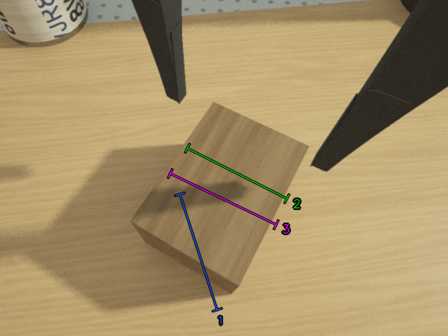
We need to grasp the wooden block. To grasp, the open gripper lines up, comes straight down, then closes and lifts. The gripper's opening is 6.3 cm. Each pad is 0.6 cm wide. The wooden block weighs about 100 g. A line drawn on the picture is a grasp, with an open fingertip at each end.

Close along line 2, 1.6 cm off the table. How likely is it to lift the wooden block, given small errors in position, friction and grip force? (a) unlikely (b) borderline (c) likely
c
